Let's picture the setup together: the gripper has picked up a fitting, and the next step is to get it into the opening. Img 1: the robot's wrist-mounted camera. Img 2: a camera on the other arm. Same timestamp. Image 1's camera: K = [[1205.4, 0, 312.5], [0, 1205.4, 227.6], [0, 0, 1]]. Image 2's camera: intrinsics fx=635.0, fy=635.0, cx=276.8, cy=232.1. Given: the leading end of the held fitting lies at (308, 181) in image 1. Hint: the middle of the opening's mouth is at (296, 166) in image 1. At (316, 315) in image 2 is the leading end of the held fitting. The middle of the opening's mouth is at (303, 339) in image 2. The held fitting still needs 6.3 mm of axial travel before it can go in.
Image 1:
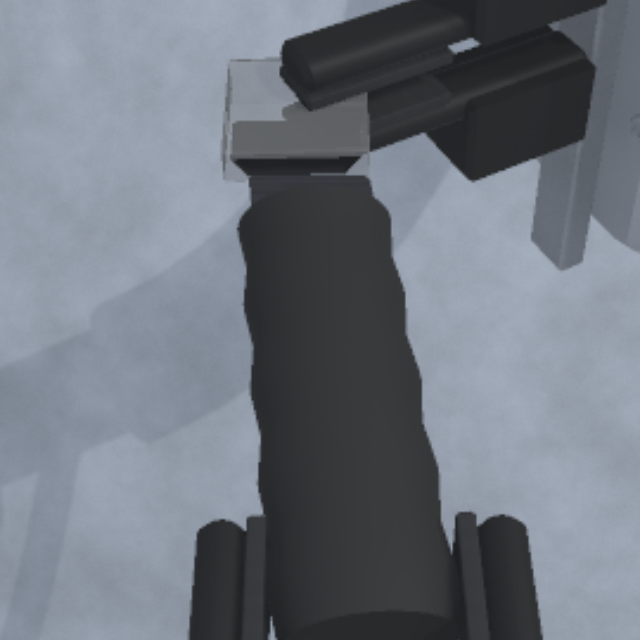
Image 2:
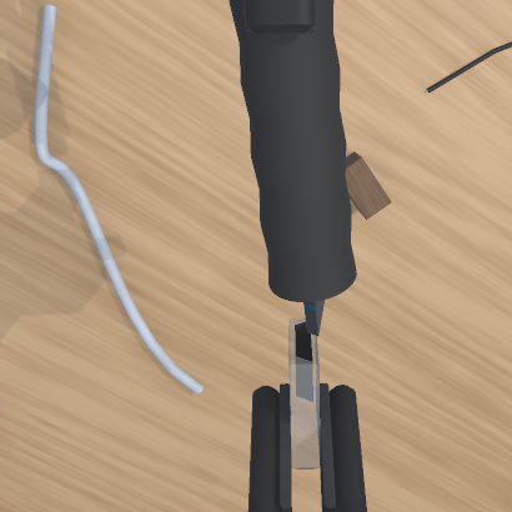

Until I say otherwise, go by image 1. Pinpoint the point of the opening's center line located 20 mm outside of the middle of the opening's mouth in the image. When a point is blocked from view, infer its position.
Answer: (294, 265)
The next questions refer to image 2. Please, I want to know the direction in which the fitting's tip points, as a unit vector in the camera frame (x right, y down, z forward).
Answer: [0.12, 0.92, 0.38]
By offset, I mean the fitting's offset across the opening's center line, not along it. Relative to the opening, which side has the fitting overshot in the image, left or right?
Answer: Right
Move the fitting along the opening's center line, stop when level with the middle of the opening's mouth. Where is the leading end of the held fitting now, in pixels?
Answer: (317, 343)
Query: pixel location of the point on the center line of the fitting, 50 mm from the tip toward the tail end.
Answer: (288, 55)
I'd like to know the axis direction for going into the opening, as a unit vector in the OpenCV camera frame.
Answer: [0.03, 0.96, 0.29]
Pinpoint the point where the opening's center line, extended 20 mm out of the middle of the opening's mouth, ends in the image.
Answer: (301, 246)
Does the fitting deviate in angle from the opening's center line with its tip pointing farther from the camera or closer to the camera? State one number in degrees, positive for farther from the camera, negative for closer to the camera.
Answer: 6
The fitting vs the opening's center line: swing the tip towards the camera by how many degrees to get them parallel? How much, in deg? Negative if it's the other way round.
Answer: 6
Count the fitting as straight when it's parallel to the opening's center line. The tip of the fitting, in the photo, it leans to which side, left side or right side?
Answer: right
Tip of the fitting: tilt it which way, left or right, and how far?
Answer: 5° to the left
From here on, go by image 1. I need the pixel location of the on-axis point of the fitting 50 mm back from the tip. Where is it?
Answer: (352, 505)
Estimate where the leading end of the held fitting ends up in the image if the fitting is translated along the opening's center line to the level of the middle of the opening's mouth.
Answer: (308, 151)
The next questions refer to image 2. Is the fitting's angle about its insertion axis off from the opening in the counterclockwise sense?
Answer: No.
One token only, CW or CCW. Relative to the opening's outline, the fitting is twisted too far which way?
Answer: CW
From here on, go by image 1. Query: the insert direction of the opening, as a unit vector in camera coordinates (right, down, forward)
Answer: [0.00, -0.69, 0.72]
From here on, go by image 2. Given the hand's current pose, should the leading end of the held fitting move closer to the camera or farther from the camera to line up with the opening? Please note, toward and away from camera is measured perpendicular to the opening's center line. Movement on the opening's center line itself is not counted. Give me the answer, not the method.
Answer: Farther
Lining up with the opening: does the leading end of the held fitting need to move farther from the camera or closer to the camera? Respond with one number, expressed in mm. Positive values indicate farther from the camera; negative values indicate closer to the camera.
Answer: 1.8
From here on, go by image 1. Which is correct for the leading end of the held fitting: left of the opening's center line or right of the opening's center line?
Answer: Right
